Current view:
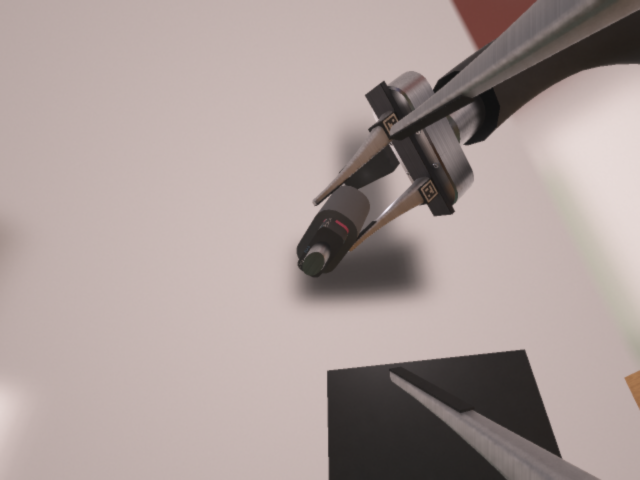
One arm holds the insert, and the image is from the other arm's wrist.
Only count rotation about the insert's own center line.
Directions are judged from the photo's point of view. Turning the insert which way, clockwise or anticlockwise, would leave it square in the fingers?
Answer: clockwise
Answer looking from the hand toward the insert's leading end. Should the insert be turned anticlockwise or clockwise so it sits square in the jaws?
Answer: anticlockwise
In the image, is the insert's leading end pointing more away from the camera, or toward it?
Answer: toward
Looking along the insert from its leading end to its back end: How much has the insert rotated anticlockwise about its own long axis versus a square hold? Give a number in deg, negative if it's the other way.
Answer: +25
